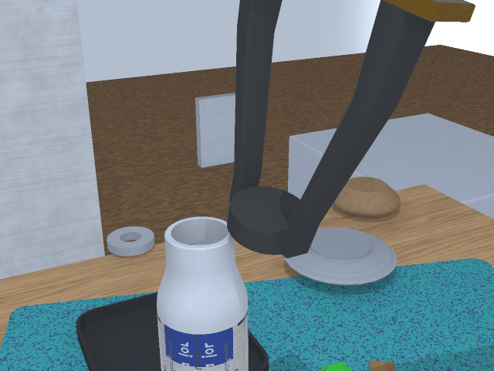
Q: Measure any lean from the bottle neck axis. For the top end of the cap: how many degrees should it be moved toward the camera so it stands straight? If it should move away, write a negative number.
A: -11°

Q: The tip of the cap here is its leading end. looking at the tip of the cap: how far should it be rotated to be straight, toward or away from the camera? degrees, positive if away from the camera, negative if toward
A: -11°

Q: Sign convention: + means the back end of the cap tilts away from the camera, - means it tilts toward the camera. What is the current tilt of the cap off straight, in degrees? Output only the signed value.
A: -11

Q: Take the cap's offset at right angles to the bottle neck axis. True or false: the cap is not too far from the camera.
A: True

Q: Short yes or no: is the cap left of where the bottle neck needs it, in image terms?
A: No

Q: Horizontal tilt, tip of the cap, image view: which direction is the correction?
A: Right
